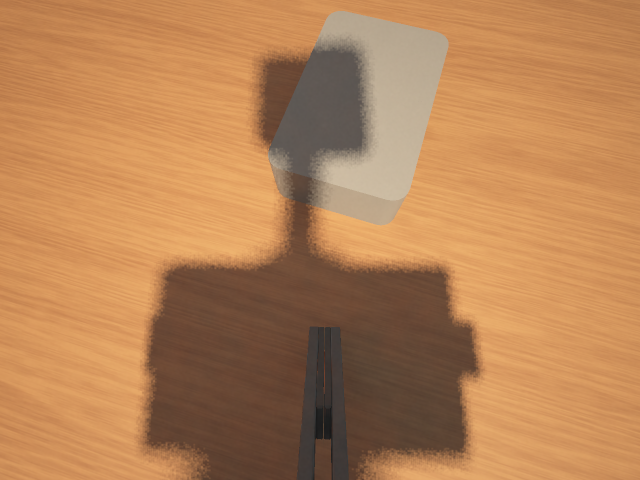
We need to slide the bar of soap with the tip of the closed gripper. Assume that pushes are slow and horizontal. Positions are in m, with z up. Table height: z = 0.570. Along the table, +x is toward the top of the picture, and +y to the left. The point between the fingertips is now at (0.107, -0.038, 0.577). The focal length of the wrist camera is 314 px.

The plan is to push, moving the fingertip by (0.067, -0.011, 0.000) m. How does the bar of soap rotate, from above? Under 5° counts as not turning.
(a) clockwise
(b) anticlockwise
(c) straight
c

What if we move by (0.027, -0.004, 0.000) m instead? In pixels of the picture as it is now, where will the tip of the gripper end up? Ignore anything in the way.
(333, 270)

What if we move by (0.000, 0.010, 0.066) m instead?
(273, 338)

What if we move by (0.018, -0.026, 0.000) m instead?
(390, 293)

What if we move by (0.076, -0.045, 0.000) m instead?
(422, 166)
